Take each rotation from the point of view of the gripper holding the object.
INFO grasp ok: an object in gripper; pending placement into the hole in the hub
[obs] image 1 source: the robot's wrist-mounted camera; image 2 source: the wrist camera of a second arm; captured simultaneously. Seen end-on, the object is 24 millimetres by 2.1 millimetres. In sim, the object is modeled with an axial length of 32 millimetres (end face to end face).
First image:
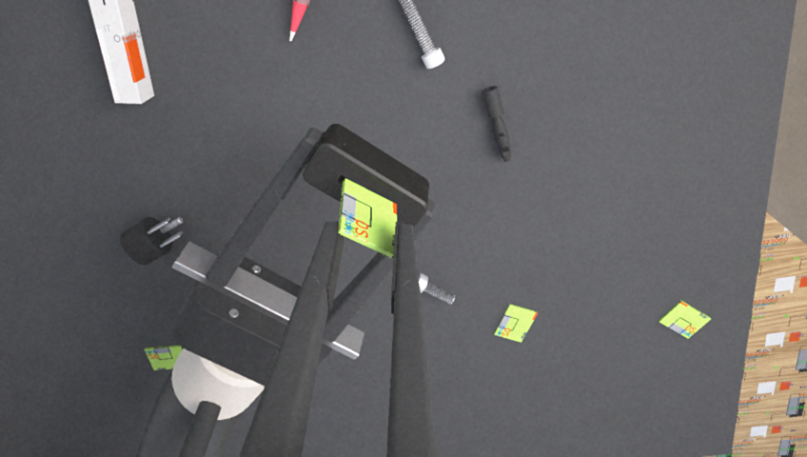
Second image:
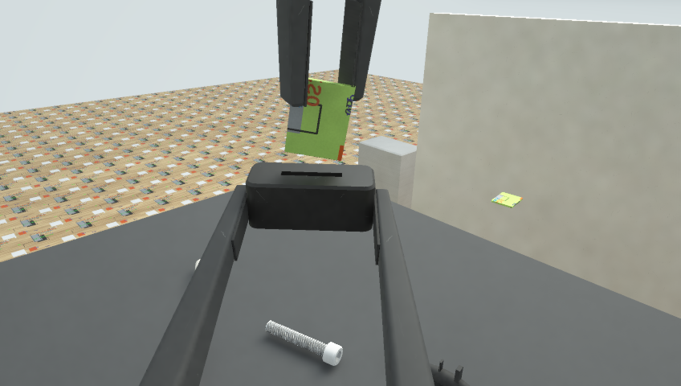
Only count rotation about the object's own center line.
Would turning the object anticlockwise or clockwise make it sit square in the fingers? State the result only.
anticlockwise
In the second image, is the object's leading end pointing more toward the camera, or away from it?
away
